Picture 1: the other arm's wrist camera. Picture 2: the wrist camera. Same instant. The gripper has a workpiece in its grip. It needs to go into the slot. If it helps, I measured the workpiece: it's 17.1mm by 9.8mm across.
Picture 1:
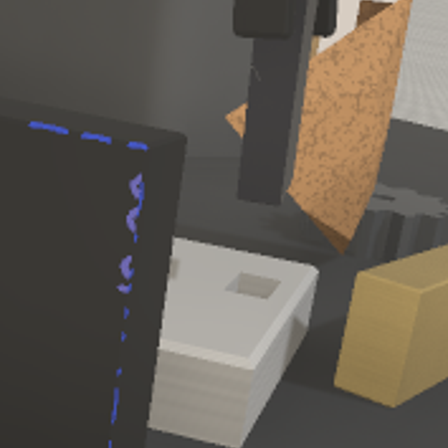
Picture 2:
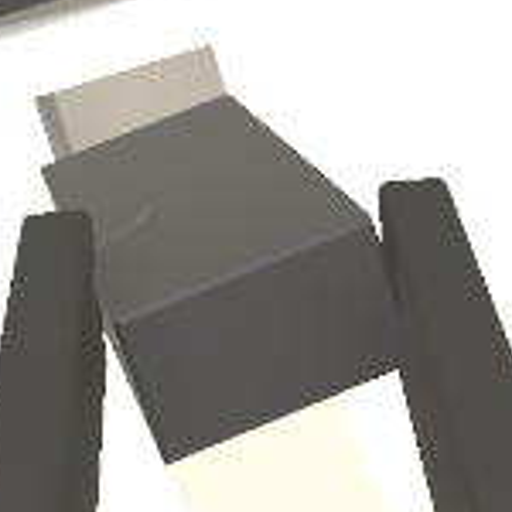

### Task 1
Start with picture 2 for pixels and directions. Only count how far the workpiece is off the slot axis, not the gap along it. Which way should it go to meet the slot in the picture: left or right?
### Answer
Left
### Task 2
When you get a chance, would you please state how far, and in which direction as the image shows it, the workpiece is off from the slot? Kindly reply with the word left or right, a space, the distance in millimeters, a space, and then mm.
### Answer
right 2.2 mm
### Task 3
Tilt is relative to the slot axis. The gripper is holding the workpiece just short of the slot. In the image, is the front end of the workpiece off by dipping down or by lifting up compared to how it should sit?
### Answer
down
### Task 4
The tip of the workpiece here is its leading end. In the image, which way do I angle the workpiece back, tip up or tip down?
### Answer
Tip up
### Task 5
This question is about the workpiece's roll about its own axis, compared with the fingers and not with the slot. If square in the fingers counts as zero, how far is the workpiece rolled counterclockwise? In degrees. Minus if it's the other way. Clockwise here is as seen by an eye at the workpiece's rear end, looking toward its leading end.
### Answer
+15
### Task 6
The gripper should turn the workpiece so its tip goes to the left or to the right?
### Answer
So the tip goes to the right.
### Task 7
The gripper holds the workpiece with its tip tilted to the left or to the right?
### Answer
The tip is tilted to the left.
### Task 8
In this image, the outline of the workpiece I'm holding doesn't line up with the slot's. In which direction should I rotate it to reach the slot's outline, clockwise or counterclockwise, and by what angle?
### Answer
Clockwise, 2°.
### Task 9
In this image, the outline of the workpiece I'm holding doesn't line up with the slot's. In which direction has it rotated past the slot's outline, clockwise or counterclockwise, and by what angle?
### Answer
Counterclockwise, 2°.
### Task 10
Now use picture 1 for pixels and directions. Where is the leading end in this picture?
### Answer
(265, 190)
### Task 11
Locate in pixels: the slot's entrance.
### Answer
(253, 285)
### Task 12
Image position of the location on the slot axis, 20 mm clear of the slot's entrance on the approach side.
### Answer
(267, 201)
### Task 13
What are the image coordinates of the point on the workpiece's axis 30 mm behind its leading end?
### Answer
(282, 54)
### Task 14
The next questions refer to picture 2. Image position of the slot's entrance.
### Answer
(139, 122)
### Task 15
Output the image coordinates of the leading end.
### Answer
(153, 182)
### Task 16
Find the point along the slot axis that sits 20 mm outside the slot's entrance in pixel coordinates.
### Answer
(128, 173)
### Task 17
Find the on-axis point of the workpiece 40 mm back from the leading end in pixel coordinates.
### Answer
(244, 307)
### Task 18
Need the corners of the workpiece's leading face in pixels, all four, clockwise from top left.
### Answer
(44, 169), (225, 98), (260, 195), (81, 266)
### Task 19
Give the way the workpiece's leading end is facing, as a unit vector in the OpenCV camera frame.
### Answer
[-0.14, -0.06, 0.99]
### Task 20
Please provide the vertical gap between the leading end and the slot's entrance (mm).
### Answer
22.8 mm
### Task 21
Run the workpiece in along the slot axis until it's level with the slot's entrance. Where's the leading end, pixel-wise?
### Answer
(162, 122)
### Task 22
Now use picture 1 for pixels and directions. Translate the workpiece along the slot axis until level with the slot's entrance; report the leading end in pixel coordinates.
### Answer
(248, 286)
